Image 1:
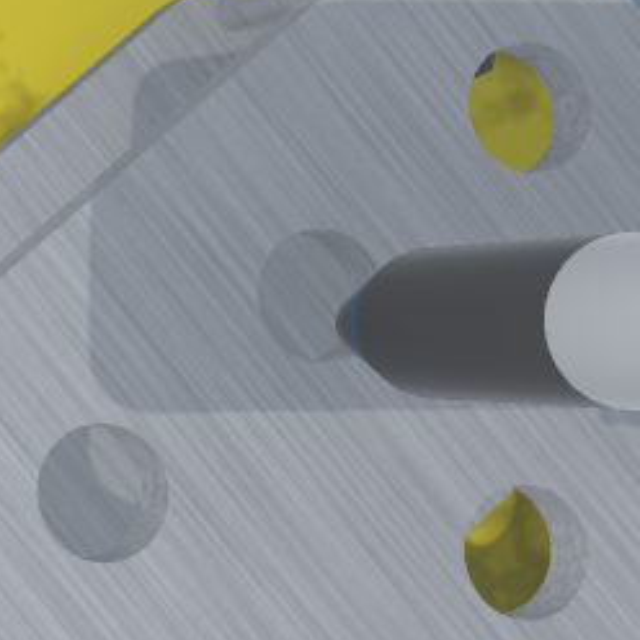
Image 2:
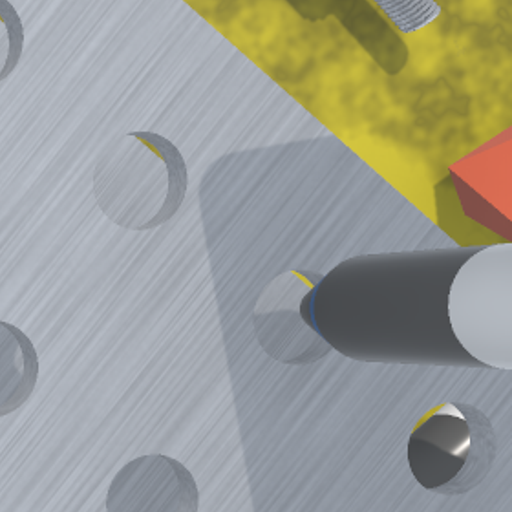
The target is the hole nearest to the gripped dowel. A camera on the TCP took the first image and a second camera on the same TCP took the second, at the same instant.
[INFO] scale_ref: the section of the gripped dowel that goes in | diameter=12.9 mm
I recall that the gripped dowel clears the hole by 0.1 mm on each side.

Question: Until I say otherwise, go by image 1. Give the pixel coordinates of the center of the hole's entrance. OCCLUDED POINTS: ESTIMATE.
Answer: (321, 295)
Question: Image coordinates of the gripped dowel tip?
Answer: (364, 323)
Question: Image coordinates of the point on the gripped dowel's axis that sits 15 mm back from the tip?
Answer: (506, 322)
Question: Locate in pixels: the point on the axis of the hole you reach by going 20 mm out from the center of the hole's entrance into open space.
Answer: (517, 279)
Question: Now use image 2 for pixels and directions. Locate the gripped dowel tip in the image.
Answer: (320, 308)
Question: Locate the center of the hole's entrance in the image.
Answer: (299, 317)
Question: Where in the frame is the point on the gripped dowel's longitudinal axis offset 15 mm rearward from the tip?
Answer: (421, 307)
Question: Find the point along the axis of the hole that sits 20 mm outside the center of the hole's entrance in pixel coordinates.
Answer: (436, 329)
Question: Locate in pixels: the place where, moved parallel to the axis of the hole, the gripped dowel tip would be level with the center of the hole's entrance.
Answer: (275, 305)
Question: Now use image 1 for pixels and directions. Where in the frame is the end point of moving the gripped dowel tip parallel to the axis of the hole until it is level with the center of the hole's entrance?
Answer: (300, 326)
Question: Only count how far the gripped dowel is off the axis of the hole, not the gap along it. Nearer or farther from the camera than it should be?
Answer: nearer
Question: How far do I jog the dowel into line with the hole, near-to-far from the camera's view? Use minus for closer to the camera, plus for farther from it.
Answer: +3 mm
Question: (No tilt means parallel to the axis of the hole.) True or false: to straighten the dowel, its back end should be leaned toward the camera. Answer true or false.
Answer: false
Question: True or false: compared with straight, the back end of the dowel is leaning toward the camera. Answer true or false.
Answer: true
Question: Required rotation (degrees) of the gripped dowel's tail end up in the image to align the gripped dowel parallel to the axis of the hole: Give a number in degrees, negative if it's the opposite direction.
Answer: +2.0
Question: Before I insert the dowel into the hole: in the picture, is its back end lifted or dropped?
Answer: Dropped
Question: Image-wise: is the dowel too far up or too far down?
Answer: Too far down
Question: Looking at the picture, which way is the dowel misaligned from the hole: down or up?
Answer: Down
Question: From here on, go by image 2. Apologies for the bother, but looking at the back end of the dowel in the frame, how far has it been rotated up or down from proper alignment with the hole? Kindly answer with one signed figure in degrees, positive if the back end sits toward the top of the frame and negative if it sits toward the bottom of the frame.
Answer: +3.8°
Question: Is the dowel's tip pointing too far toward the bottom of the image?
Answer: Yes
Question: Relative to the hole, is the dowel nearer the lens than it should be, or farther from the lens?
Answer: Nearer
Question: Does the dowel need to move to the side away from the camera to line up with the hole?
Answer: Yes
